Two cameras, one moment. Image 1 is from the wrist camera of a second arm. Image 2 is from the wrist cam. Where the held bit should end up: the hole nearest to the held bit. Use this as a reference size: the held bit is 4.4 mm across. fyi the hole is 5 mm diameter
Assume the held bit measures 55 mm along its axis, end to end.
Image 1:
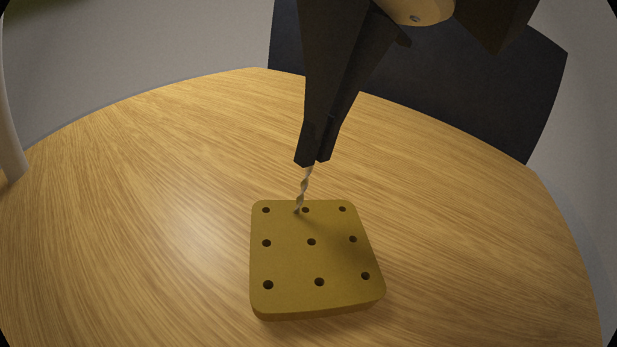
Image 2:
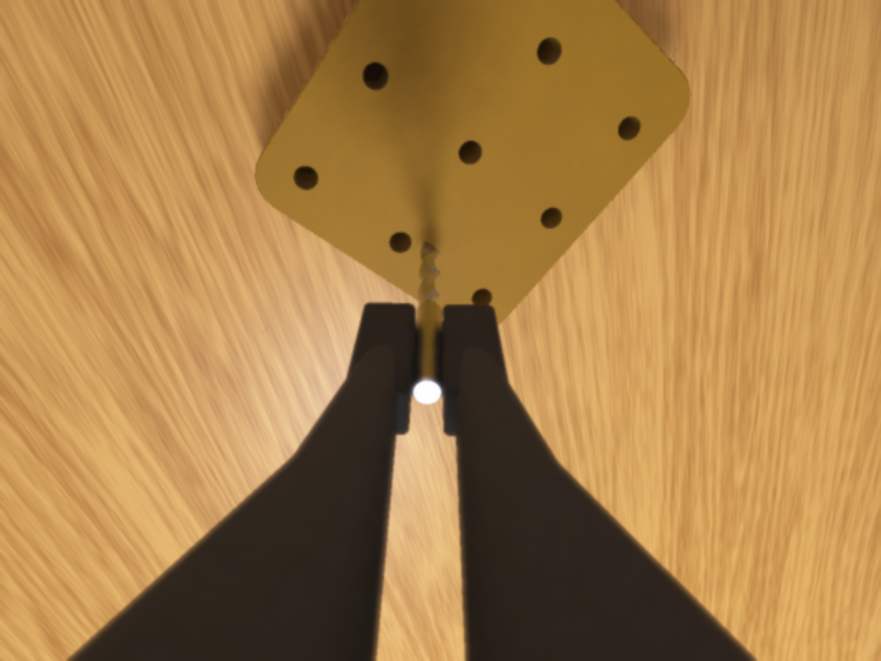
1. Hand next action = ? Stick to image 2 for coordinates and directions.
Swing the held bit's tail end 8° to the right and 3° further from the camera, pivoting on its leading end. Shift the held bit 5.9 mm to the left and 3.4 mm nearer to the camera. Then push it straight in.
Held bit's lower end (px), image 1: (295, 212)
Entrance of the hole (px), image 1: (305, 209)
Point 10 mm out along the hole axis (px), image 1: (307, 198)
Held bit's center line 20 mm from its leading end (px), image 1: (303, 185)
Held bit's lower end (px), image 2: (430, 248)
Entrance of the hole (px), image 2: (400, 242)
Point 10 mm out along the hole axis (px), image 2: (405, 260)
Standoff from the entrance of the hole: 0.4 mm
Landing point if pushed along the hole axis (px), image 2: (430, 248)
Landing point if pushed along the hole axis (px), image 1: (295, 213)
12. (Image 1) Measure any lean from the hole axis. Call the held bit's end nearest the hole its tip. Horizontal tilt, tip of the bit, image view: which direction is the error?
Left
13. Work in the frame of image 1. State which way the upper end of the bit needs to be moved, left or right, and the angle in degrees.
Left, 6 degrees
